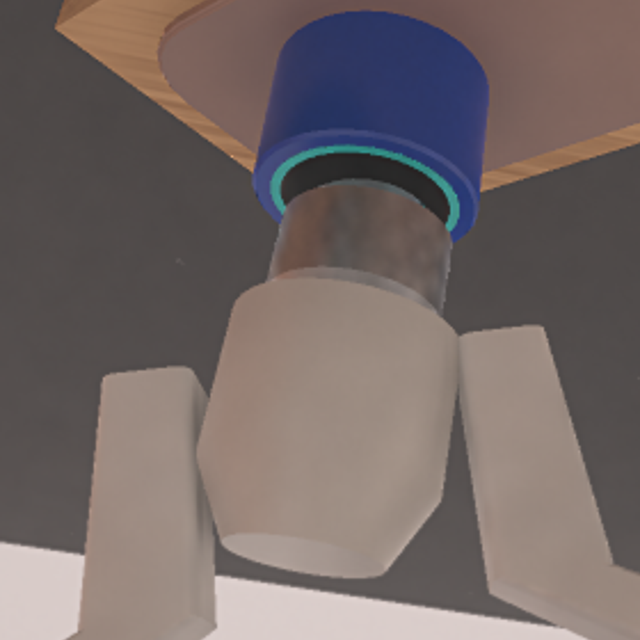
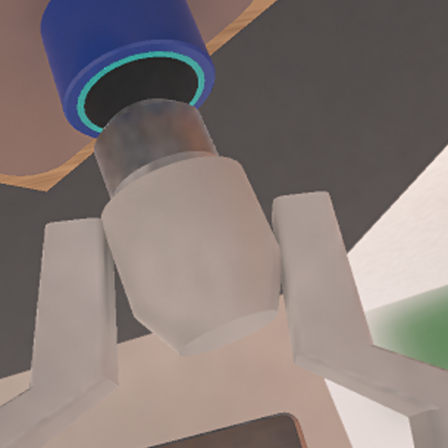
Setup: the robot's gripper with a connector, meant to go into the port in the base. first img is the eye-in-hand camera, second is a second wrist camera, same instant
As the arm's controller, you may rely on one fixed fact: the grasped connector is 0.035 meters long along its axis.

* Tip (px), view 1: [371, 214]
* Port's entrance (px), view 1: [365, 203]
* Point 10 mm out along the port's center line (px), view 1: [352, 286]
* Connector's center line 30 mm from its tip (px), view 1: [315, 496]
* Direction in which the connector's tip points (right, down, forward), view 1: [0.15, -0.90, 0.41]
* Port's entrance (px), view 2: [142, 96]
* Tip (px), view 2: [143, 123]
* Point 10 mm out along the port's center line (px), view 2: [162, 150]
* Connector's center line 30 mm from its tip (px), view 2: [214, 297]
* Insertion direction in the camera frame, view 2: [-0.35, -0.86, 0.37]
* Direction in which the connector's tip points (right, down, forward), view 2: [-0.38, -0.86, 0.35]
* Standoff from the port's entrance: 2.9 mm
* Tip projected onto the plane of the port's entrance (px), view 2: [138, 108]
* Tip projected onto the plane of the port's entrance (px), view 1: [375, 190]
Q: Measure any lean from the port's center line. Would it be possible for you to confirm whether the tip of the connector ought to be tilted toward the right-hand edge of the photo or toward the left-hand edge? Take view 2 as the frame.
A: It ought to be tilted toward the right-hand edge.
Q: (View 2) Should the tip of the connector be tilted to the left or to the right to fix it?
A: The tip should be tilted to the right.
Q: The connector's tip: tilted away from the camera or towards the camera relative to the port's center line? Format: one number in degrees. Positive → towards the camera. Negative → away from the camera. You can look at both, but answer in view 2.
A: 1
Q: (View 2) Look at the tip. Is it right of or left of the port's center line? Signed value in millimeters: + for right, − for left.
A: -1.3
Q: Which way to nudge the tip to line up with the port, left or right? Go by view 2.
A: Right
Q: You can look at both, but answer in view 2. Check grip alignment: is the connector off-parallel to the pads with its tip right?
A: No
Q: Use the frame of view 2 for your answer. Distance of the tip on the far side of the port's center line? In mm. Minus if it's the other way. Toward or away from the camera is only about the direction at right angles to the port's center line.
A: 2.6
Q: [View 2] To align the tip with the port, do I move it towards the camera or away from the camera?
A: Towards
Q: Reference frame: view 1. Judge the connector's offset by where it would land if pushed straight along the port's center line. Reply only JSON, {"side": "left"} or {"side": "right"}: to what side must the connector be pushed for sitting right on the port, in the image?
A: {"side": "left"}
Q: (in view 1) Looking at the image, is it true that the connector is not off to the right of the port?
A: No
